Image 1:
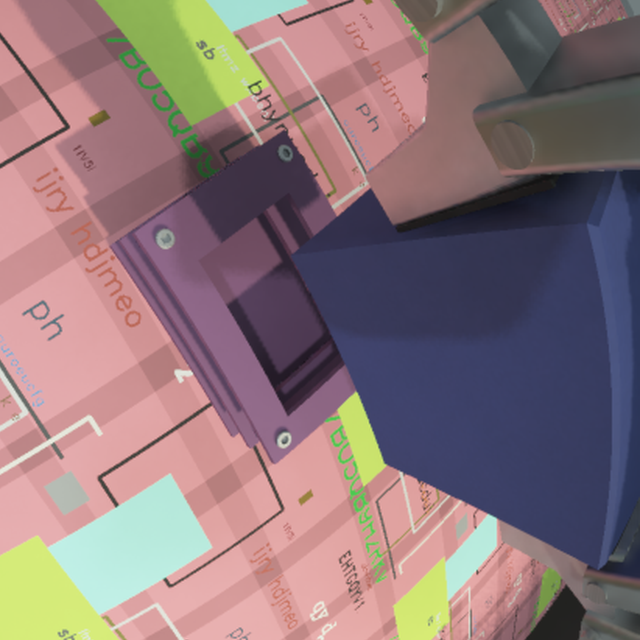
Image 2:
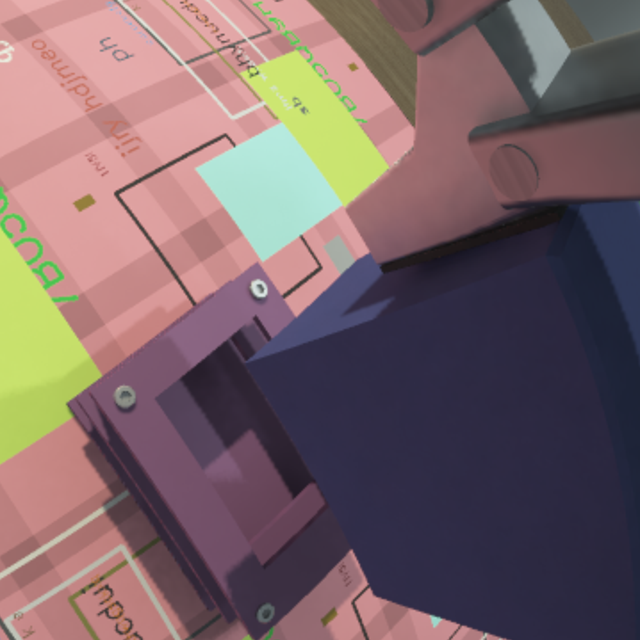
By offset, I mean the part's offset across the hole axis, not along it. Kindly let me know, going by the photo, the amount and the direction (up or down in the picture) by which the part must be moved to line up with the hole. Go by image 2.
Down, 1.7 mm
